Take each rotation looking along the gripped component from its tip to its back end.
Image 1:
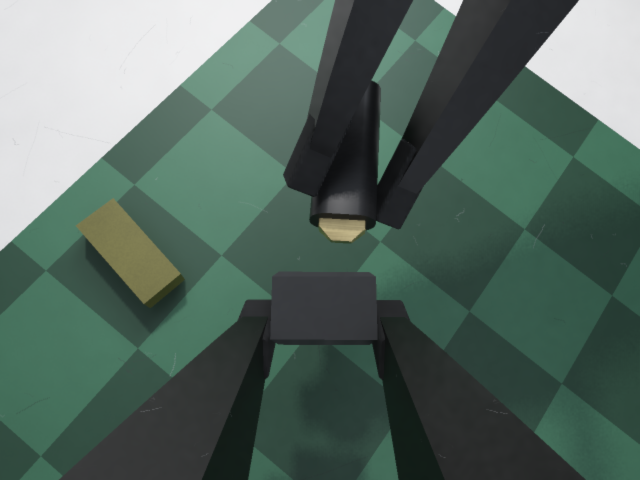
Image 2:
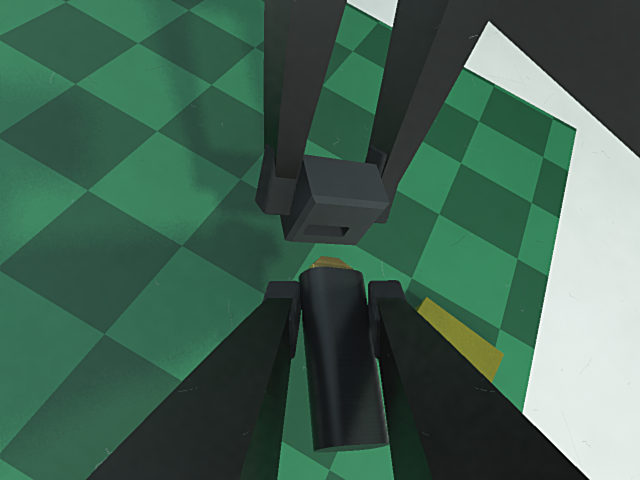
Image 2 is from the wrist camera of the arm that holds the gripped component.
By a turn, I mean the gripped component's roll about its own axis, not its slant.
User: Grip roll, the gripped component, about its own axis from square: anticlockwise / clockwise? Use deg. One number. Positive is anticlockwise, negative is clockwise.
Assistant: 27
